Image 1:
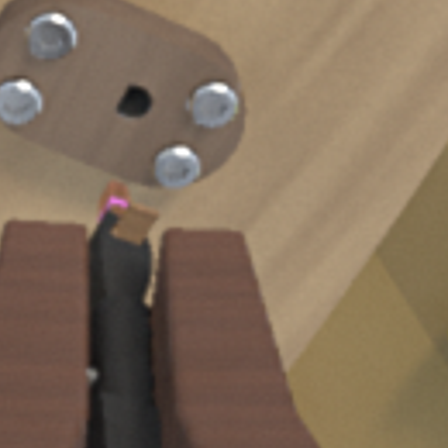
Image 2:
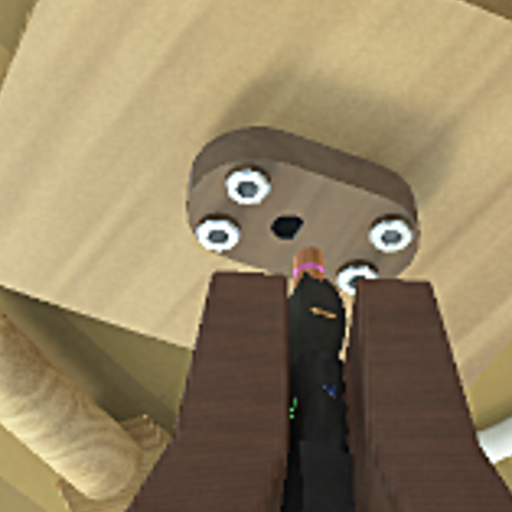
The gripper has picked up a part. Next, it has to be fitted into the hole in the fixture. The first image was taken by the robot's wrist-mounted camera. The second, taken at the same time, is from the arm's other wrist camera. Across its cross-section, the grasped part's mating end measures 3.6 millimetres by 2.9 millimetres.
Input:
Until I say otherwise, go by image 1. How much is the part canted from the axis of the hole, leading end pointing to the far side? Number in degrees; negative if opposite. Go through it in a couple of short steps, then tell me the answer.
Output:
Leading end at [112, 193]
30 mm back along its center line: [118, 404]
If it were straight, that would be at [115, 380]
The difference has a component of 25.1 px to the far side
At about 8.43 px/mm, that's 25.1 / 8.43 = 3.0 mm
Its rear end leans asin(3.0 / 30) = 6° that way, so its leading end points to the near side
Answer: -6
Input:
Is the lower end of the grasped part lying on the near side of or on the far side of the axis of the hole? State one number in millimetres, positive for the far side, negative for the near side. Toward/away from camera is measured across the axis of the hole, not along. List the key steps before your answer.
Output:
Image 1: leading end at [112, 193], hole at [132, 102]
Image 2: leading end at [309, 258], hole at [288, 227]
Let g be the gap along the axis, d the offset away from image 1's camera, and s the offset to the right in image 1
s ≈ -2.5 mm
In image 1 it looks 9.6 mm out along the axis: 0.48 g + 0.88 d + 0.02 s = 9.6
In image 2 it looks 3.6 mm out along the axis: 0.68 g - 0.73 d + 0.02 s = 3.6
Solving: g = 10.8 mm, d = 5.1 mm
Answer: 5.1
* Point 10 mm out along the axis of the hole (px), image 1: [135, 147]
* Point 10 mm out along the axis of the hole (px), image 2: [289, 284]
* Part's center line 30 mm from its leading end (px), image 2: [314, 450]
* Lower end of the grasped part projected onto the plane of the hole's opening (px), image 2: [307, 197]
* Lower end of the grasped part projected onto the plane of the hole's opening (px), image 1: [111, 142]
